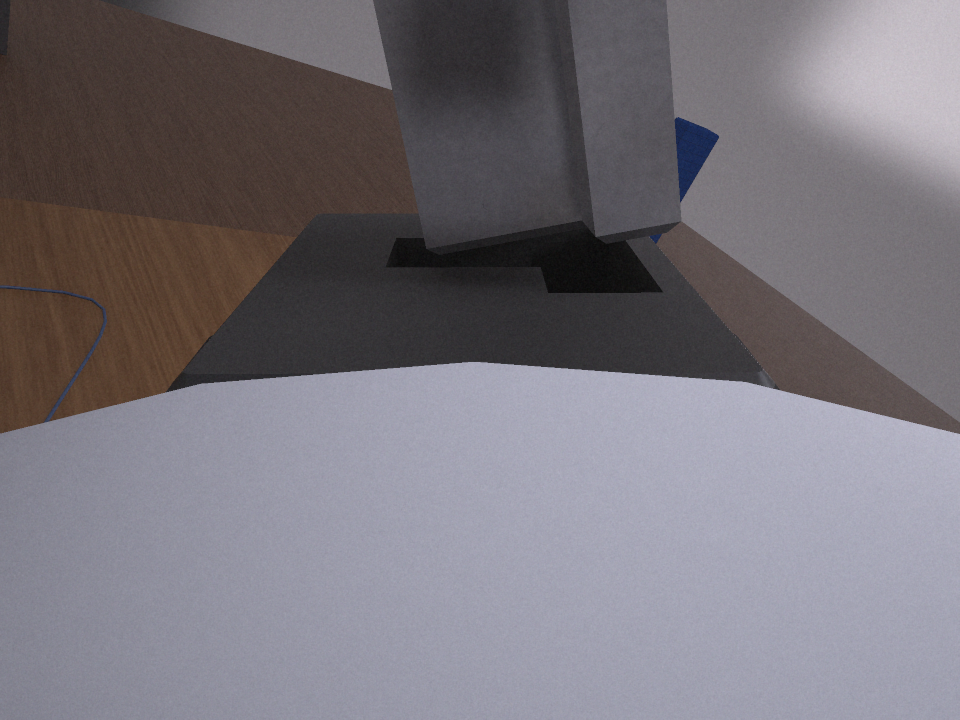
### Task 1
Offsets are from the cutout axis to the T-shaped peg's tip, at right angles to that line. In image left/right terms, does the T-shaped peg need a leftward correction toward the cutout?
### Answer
Yes
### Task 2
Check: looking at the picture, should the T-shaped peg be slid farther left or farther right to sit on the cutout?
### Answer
Farther left
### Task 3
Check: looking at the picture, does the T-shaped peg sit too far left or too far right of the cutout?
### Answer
Too far right
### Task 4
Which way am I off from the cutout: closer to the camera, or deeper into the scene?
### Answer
Closer to the camera.
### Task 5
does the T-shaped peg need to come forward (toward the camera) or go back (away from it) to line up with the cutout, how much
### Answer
back, 1.1 mm
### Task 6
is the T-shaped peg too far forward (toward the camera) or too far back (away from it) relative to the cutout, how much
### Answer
too far forward, 1.1 mm
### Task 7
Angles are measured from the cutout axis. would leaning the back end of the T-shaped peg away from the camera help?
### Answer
no
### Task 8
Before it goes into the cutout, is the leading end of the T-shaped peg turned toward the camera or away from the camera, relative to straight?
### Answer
toward
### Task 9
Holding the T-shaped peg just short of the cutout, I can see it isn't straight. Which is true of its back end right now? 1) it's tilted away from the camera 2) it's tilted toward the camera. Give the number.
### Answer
1
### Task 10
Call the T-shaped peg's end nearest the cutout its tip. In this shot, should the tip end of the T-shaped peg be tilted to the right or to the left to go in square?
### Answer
It should be tilted to the left.
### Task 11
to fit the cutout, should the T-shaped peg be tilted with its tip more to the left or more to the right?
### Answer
left
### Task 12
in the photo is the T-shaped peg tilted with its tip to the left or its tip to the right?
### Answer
right
